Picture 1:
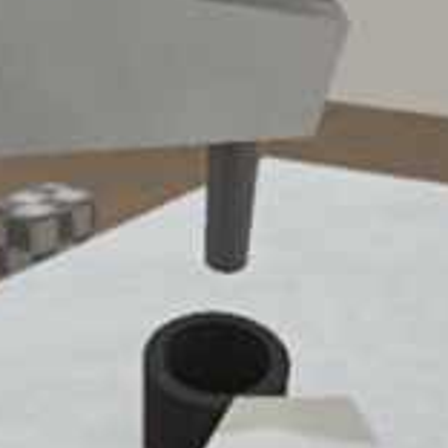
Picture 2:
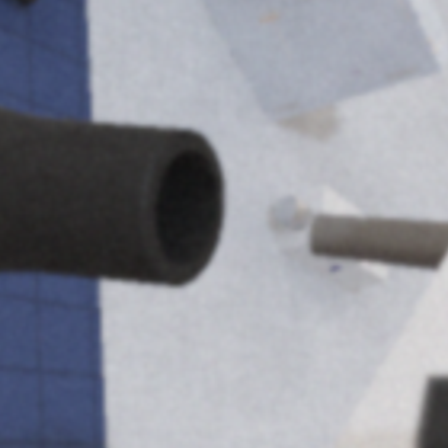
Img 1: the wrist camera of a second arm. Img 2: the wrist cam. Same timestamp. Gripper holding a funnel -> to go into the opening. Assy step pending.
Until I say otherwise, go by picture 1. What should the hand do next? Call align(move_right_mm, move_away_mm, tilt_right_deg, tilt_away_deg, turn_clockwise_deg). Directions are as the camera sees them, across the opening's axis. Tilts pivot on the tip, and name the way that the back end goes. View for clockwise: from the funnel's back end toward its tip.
align(-0.2, 2.2, 0, 0, 0)
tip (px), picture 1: [225, 260]
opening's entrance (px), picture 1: [217, 357]
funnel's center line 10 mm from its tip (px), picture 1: [230, 198]
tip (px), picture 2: [318, 234]
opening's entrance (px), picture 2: [188, 208]
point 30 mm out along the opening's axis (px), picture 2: [390, 226]
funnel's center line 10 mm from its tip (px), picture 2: [386, 241]
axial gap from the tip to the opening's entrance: 19 mm
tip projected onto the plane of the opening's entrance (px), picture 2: [190, 222]
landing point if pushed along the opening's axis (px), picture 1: [218, 366]

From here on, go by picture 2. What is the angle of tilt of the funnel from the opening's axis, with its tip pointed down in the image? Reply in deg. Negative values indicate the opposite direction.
0

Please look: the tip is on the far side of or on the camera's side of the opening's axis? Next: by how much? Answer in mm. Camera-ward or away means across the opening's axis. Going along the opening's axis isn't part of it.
1 mm to the far side

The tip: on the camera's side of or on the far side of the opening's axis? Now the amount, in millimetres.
1 mm to the far side
